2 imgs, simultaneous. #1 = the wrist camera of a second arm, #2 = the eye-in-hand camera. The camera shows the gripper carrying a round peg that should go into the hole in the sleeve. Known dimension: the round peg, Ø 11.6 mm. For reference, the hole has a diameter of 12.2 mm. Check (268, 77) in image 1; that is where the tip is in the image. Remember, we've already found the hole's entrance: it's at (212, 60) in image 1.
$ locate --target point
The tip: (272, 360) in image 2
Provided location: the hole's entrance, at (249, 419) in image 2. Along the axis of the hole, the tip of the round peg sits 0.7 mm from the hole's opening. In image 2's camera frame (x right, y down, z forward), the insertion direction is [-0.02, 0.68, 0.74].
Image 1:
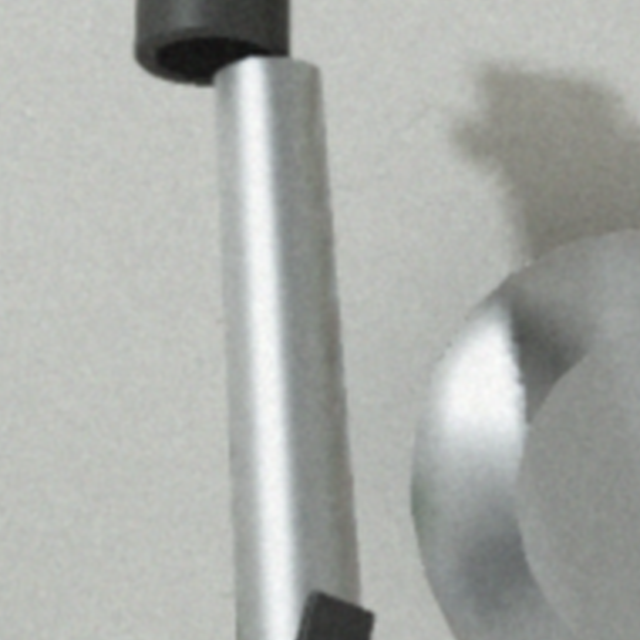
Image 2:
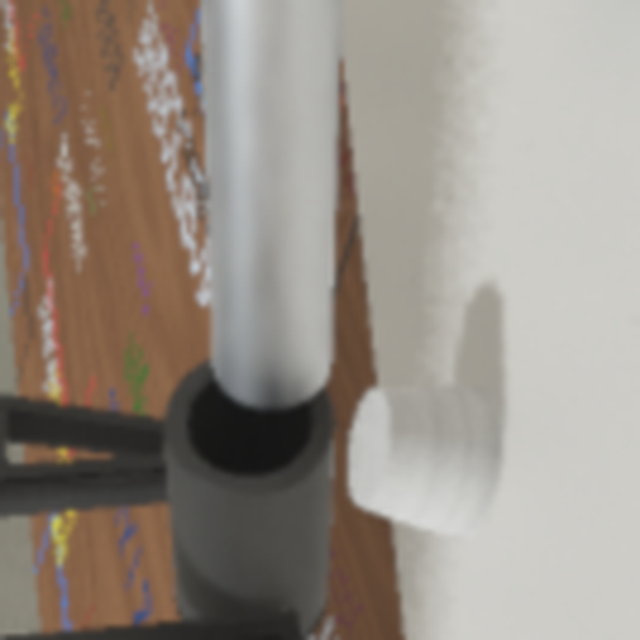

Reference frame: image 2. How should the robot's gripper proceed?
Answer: Swing the round peg's tail end 2.8 degrees toward the camera, pivoting on its tip. Move the round peg 2.2 mm left and 6.3 mm toward the camera. Then guide it straight in.
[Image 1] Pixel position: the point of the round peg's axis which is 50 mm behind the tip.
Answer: (298, 591)
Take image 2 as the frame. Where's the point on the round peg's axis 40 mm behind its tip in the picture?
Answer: (271, 75)
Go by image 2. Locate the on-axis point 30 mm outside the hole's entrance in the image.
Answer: (248, 229)
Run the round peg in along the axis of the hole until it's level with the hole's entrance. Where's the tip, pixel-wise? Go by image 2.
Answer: (271, 364)
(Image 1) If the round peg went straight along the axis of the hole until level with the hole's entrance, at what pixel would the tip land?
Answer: (267, 71)
